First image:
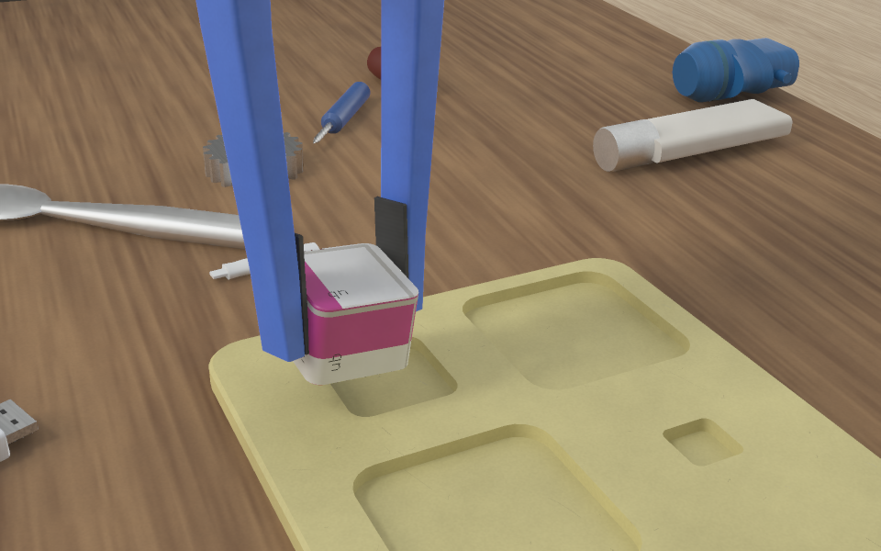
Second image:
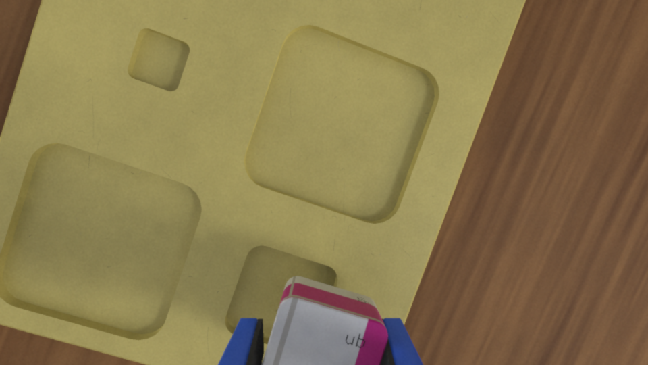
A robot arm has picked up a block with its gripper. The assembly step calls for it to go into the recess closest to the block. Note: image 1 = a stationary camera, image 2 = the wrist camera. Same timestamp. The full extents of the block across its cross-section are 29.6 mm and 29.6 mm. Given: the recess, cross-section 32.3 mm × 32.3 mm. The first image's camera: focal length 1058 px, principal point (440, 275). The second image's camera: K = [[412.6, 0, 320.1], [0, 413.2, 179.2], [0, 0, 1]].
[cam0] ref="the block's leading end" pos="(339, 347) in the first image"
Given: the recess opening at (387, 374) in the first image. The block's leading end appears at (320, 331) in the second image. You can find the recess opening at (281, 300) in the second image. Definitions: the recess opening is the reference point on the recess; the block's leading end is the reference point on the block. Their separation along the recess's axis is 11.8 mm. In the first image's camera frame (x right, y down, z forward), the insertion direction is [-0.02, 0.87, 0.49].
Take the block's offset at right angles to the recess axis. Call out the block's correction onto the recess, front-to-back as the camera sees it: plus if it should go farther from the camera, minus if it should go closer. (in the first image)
+4 mm
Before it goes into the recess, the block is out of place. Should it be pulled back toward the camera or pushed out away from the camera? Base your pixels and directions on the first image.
Pushed out
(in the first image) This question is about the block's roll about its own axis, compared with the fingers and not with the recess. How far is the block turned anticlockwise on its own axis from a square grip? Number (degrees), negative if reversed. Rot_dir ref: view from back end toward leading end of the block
-17
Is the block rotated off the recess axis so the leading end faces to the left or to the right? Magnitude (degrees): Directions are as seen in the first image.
Left, 7°
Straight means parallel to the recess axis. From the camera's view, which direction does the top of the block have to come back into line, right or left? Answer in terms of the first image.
Left
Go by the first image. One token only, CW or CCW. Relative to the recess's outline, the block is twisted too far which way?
CCW
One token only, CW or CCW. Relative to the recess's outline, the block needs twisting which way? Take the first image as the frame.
CW
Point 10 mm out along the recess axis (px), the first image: (386, 344)
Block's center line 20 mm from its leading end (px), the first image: (347, 284)
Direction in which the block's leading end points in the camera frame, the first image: [-0.14, 0.86, 0.48]
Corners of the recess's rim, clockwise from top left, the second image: (251, 241), (342, 270), (310, 356), (220, 330)
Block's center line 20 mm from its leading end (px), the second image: (321, 359)
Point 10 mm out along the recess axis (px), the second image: (281, 312)
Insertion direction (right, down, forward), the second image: [-0.09, -0.10, 0.99]
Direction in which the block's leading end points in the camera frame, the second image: [0.00, -0.01, 1.00]
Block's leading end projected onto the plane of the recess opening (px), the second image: (317, 315)
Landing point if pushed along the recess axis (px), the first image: (341, 383)
